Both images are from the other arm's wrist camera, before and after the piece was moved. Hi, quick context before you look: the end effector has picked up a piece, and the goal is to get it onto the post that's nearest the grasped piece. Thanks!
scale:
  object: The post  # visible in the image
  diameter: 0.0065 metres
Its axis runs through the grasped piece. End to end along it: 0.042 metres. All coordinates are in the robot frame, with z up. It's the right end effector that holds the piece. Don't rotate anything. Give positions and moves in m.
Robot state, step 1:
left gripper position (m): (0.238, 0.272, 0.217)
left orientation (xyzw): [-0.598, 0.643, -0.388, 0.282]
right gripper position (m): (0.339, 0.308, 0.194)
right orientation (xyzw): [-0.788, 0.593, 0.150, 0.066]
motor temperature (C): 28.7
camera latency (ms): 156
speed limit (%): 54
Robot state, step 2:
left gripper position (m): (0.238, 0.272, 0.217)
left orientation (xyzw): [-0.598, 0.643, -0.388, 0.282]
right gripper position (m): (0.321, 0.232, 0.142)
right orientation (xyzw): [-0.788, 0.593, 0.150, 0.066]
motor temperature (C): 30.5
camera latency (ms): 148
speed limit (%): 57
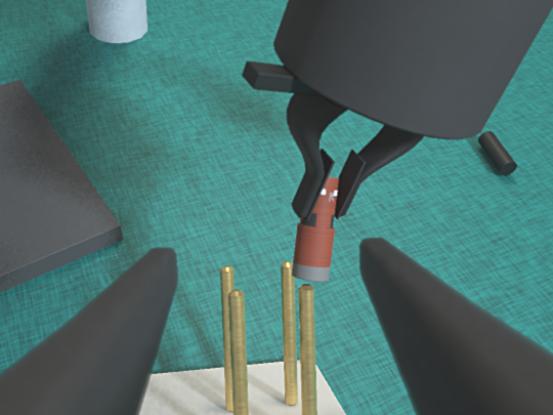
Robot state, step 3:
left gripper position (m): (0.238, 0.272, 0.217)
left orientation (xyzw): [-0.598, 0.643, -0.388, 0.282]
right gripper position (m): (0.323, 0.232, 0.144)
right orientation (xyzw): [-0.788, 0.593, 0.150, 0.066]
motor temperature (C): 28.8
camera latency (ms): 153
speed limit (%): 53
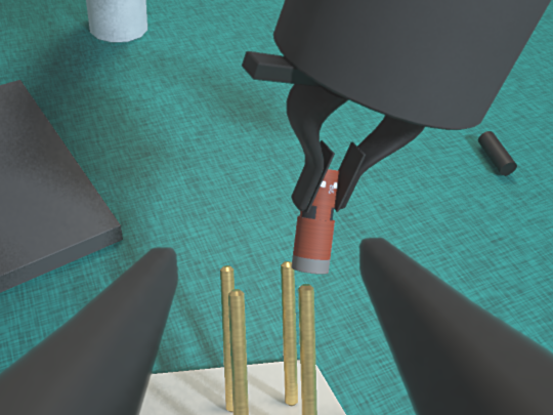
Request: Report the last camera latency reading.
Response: 153 ms
